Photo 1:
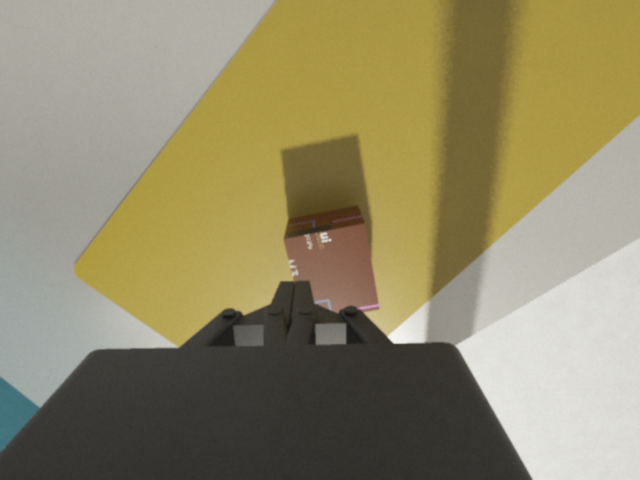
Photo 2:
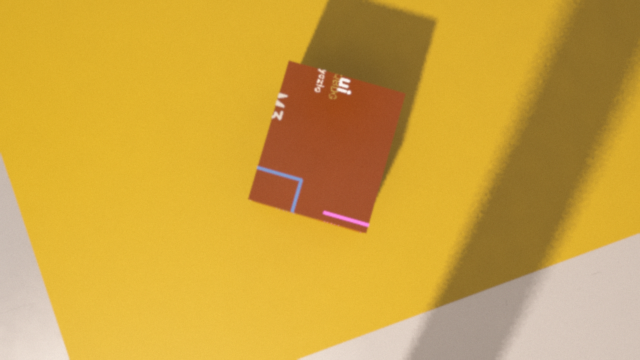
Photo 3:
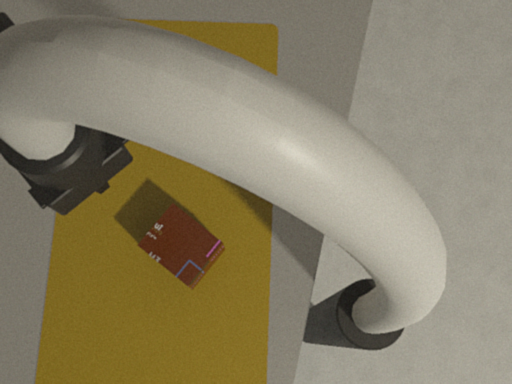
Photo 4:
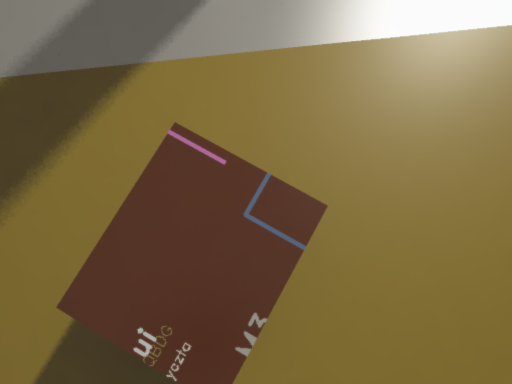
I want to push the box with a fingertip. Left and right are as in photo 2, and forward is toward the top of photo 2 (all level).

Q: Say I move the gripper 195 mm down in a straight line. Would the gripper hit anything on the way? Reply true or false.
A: false
